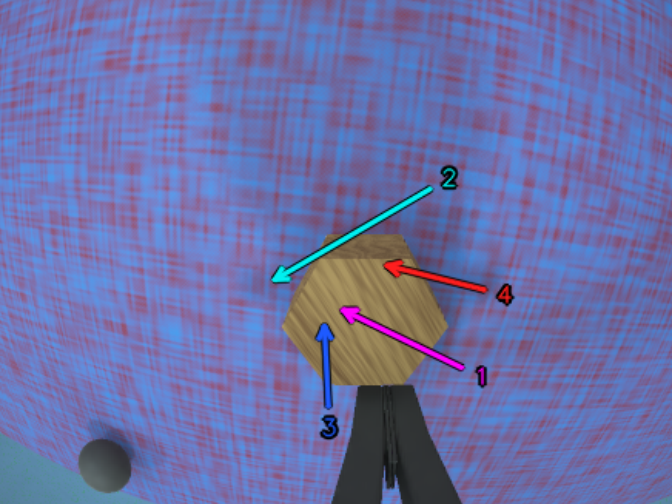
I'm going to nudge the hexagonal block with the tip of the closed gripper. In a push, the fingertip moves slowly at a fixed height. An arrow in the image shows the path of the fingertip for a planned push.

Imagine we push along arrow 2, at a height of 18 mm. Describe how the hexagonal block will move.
It slides, and turns counterclockwise by about 25° (seen from above).
